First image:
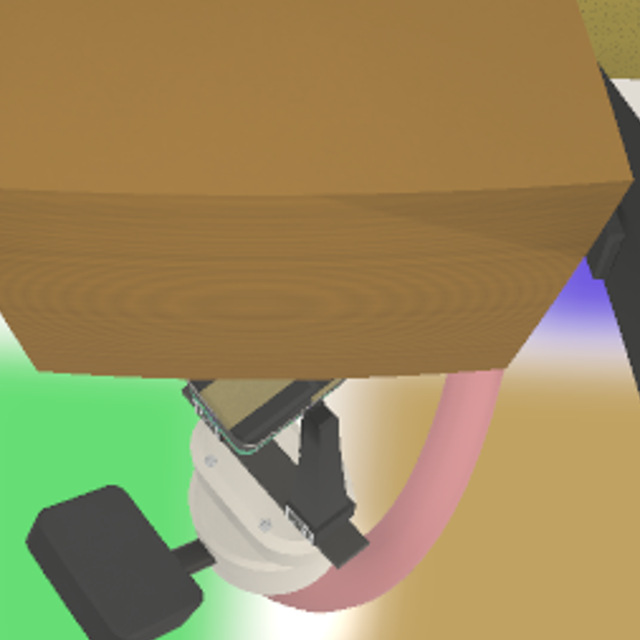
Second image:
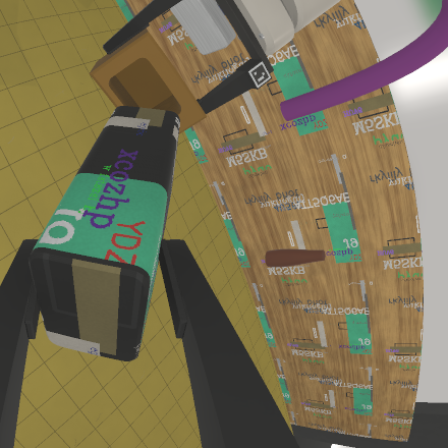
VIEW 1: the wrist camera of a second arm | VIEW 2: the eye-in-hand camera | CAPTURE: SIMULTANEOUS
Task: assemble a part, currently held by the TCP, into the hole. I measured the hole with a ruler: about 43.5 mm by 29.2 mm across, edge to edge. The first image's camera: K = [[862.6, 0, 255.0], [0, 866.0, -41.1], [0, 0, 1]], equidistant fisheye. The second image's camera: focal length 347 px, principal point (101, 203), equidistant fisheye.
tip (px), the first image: (283, 345)
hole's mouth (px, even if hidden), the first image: (264, 230)
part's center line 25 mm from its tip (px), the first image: (278, 360)
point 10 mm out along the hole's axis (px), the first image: (263, 259)
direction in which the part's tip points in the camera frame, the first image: [0.03, -0.57, -0.82]
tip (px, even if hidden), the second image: (144, 151)
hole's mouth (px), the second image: (145, 96)
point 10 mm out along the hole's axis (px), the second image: (146, 100)
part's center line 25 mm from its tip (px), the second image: (134, 182)
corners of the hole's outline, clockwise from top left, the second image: (105, 82), (144, 54), (184, 111), (146, 135)
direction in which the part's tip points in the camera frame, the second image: [0.26, -0.60, 0.76]
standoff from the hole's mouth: 68.1 mm
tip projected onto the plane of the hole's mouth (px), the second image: (141, 108)
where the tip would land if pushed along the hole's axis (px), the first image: (295, 192)
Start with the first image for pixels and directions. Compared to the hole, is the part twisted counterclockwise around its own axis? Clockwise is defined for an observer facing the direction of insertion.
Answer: no
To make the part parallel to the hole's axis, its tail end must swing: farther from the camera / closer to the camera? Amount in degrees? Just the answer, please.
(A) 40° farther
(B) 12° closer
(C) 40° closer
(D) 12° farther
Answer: B
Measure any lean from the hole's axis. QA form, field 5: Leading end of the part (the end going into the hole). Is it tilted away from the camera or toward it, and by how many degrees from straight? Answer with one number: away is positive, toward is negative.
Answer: -12°
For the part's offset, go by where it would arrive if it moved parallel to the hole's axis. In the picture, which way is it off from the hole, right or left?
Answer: right
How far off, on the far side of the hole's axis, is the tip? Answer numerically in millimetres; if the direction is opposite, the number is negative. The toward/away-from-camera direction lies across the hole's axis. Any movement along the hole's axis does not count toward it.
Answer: 7.1
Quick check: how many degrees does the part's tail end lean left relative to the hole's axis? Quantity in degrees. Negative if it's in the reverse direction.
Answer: 2
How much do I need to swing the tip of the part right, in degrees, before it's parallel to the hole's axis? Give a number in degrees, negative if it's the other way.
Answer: -2
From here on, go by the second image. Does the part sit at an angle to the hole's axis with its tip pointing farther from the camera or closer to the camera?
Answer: closer
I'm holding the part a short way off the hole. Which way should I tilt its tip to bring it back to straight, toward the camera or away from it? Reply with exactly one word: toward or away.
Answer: away
